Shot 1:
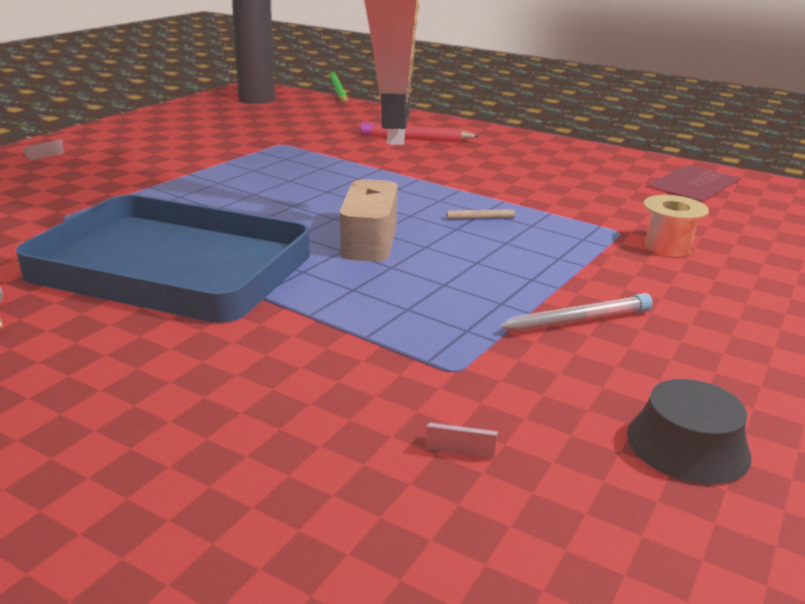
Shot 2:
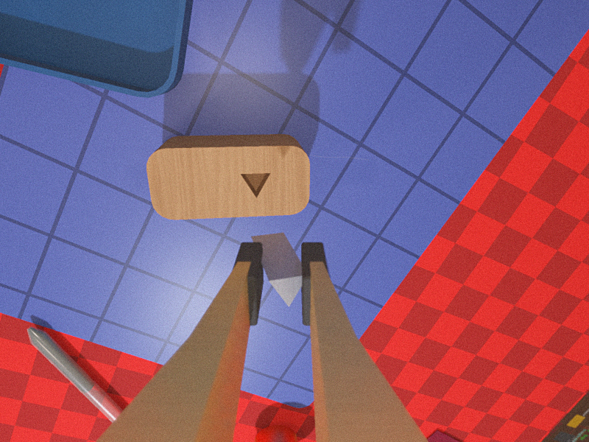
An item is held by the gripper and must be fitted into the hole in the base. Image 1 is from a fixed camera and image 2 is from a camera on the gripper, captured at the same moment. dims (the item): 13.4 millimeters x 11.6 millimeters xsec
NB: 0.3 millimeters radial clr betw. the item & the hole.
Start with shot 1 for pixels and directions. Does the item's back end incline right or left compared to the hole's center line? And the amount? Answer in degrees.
3.1 degrees right
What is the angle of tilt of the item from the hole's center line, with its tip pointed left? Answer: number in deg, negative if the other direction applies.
3.1
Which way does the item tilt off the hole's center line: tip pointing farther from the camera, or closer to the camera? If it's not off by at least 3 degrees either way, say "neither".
Closer
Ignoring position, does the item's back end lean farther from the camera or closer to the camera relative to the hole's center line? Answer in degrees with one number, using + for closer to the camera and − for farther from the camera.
-9.2
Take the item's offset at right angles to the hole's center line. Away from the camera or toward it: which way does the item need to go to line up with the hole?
toward
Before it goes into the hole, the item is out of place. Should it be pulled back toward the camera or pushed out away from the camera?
Pulled back
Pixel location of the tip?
(393, 143)
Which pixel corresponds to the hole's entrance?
(371, 191)
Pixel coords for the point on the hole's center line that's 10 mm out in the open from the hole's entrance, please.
(371, 179)
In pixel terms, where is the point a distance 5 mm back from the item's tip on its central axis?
(393, 136)
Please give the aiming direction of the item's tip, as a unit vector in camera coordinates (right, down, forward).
[-0.08, 0.94, 0.32]
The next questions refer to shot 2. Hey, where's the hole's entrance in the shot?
(255, 181)
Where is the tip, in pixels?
(267, 242)
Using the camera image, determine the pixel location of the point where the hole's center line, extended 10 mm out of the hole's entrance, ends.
(256, 188)
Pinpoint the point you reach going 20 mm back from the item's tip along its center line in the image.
(279, 268)
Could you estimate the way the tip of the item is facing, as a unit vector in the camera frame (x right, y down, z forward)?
[-0.28, -0.40, 0.87]
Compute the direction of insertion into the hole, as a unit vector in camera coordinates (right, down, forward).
[-0.12, -0.38, 0.92]
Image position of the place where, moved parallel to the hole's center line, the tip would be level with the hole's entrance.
(263, 210)
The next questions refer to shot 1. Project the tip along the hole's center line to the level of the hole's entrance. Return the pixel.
(392, 191)
